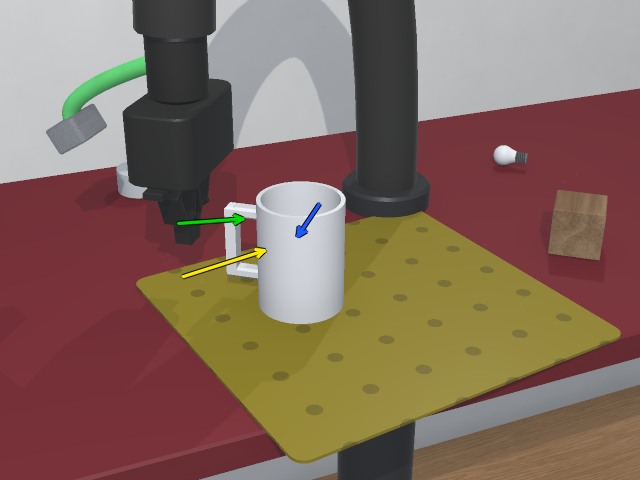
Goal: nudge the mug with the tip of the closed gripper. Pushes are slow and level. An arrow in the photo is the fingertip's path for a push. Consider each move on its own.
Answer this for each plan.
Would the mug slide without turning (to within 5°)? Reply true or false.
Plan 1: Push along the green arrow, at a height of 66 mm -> false
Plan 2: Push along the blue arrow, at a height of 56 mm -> true
